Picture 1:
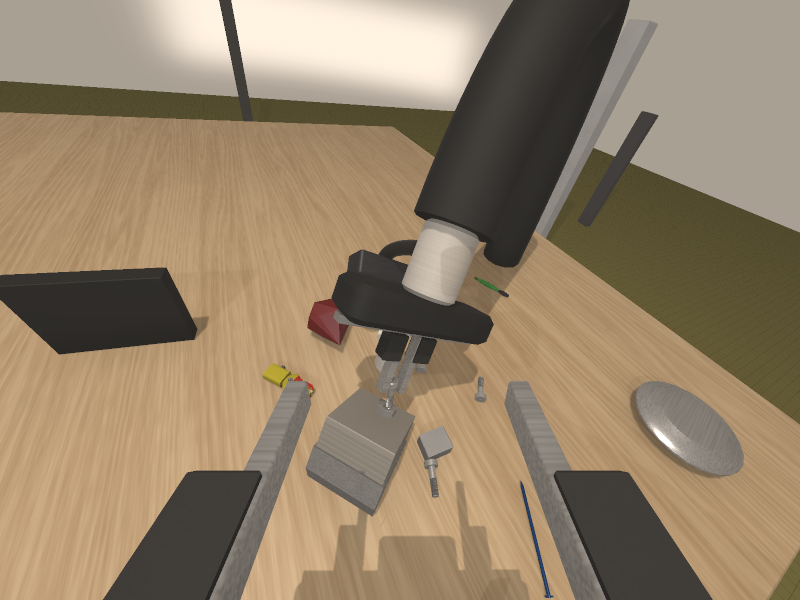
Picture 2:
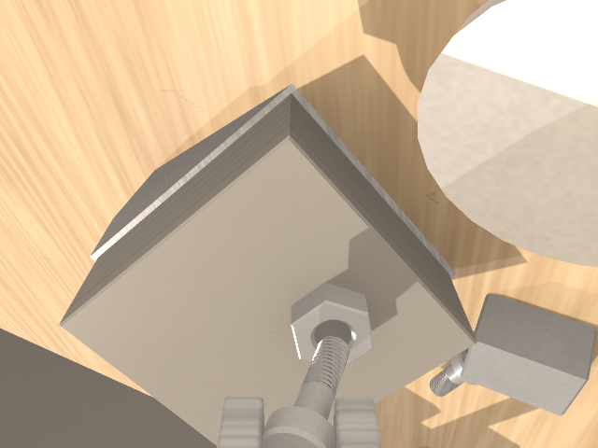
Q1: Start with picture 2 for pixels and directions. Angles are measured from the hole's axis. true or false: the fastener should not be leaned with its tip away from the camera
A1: true
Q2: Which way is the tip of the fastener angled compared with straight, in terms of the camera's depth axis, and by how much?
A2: Away from the camera, 2°
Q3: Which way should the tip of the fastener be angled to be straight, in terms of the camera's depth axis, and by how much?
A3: Toward the camera, 2°
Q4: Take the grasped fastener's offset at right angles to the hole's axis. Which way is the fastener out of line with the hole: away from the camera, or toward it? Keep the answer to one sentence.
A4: It is out of line away from the camera.
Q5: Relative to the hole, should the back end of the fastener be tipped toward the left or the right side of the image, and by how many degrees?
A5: Toward the right side, 16 degrees
